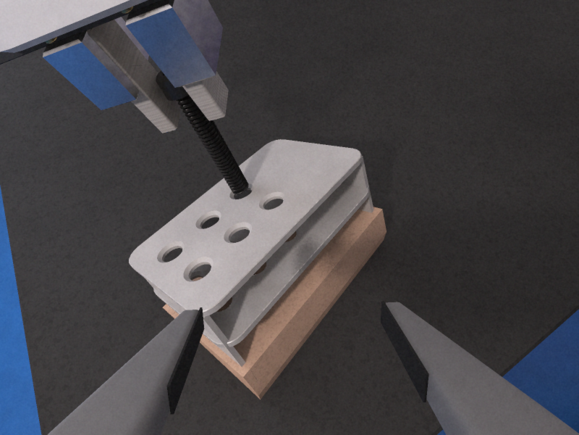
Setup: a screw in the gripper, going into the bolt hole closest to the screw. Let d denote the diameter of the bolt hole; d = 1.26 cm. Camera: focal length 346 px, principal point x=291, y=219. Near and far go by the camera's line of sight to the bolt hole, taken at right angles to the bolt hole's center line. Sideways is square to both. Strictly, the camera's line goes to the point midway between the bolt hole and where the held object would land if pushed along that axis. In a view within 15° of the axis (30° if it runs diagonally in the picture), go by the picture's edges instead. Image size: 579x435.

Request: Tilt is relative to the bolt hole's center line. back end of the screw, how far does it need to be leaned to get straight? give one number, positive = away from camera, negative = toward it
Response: +7°
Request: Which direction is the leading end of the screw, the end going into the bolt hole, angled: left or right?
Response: right
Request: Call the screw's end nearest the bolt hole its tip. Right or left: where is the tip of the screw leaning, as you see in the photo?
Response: right
